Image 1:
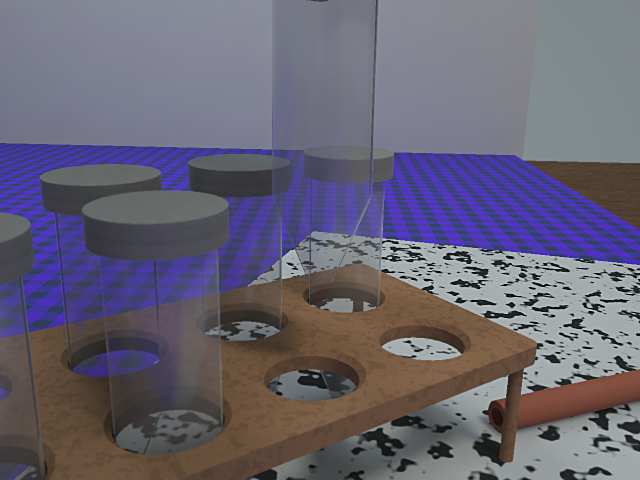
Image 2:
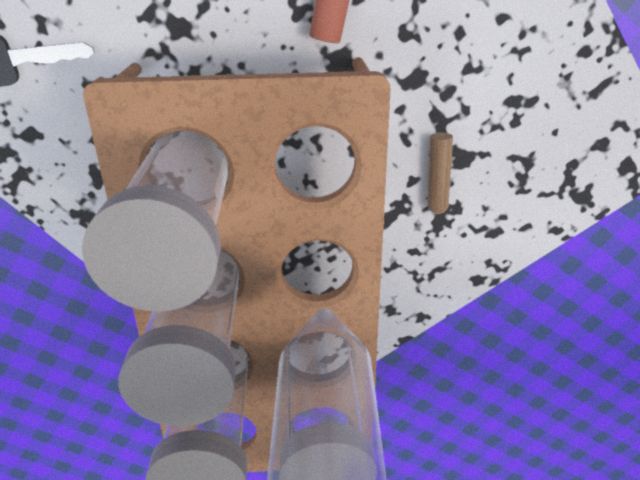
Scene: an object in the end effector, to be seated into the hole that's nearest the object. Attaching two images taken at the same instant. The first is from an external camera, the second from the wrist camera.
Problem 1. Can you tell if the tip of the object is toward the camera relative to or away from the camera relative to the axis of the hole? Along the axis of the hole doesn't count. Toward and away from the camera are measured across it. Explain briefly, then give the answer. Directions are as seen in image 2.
Image 2: tip at (324,316), hole at (317,274)
Image 1: tip at (320,281), hole at (311,372)
Let g be the gap along the axis, d the offset away from image 2's camera, and s the offset to the right in image 2
s ≈ 1.1 mm
In image 2 it looks 15.2 mm out along the axis: 0.55 g + 0.83 d = 15.2
In image 1 it looks 26.6 mm out along the axis: 0.88 g - 0.29 d - 0.38 s = 26.6
Solving: g = 30.2 mm, d = -1.7 mm
=> Toward
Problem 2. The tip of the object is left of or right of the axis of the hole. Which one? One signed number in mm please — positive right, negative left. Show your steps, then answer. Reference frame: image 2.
Tip at (324,316), hole at (317,274)
Gap along the axis ≈ 30.1 mm
Pushed straight in, it lands at (319,270)
Its miss has a component of 2.7 px right
Scale that way ≈ 2.46 px/mm
Offset = 2.7 / 2.46 = 1.1 mm
=> 1.1
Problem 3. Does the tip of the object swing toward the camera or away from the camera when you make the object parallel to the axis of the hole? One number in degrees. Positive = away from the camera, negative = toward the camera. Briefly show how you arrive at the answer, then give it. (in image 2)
If it were straight, the object would be seen about 38° from end-on
It's seen about 36° from end-on
Its rear end leans 38 - 36 = 2° toward the camera, so its tip points away from the camera
=> -2
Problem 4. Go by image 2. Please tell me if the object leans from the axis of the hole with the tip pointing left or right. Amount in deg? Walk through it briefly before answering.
Tip at (324,316)
50 mm back along its center line: (326,425)
If it were straight, that would be at (336,429)
The difference has a component of 9.6 px left
At about 3.65 px/mm, that's 9.6 / 3.65 = 2.6 mm
Its rear end leans asin(2.6 / 50) = 3° that way, so its tip points right
=> Right, 3°
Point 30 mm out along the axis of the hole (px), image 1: (313,281)
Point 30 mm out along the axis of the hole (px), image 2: (321,320)
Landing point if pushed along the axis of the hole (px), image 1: (318,371)
